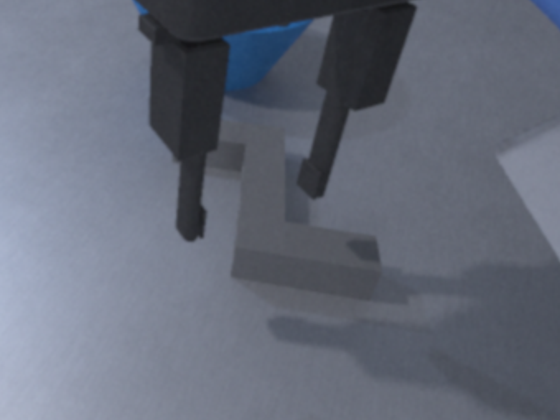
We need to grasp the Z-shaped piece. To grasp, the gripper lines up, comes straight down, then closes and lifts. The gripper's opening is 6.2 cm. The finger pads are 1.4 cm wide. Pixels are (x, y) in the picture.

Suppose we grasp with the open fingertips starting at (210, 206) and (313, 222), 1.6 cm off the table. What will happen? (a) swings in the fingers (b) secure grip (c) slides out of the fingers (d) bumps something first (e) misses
b
